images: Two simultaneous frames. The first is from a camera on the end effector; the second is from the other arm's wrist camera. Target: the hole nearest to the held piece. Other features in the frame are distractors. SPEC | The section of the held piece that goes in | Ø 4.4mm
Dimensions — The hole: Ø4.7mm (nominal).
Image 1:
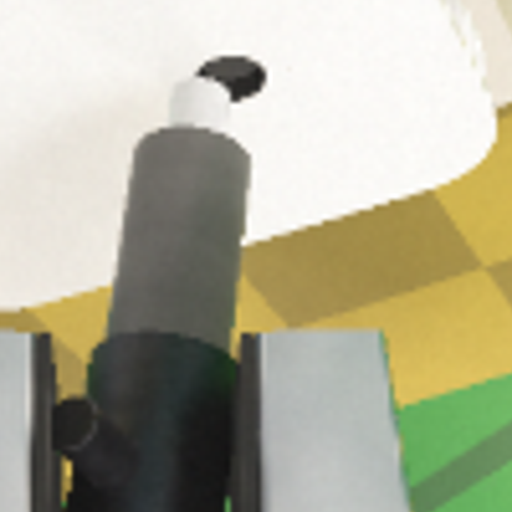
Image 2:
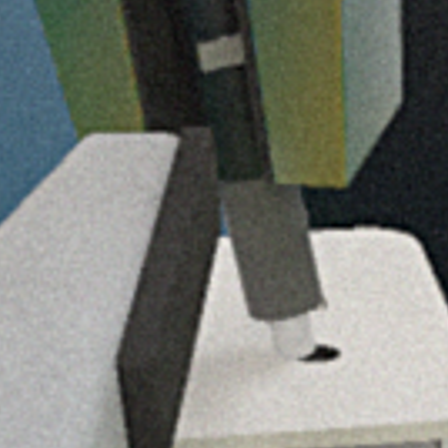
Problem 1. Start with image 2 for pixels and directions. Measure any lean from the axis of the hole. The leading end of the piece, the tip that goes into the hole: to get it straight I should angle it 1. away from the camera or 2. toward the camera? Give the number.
2
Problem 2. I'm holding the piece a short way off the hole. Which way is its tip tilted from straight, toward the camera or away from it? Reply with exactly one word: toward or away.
away
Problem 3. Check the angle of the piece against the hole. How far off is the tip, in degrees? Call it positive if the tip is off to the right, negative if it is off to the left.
+10°
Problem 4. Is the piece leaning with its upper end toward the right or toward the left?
Its upper end is leaning toward the left.
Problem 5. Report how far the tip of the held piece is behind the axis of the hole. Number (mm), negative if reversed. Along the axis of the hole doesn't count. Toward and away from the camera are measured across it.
-0.2
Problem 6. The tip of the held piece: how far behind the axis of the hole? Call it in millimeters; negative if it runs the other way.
-0.2
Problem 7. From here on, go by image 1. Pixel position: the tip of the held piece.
(201, 94)
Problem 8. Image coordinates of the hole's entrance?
(230, 79)
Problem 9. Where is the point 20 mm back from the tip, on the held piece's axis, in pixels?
(168, 340)
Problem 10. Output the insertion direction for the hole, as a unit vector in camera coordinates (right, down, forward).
[-0.03, -0.73, 0.68]
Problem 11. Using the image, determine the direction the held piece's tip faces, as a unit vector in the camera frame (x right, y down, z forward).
[0.13, -0.79, 0.60]
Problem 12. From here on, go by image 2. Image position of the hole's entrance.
(317, 353)
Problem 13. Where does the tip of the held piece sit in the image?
(296, 350)
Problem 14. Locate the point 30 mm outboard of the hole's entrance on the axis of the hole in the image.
(310, 87)
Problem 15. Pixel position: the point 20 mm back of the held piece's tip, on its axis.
(256, 181)
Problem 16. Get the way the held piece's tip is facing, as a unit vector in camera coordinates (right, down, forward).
[0.18, 0.91, 0.36]
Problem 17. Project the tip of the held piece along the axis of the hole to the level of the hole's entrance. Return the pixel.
(296, 355)
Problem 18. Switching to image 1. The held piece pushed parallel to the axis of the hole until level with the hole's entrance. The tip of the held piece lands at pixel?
(201, 88)
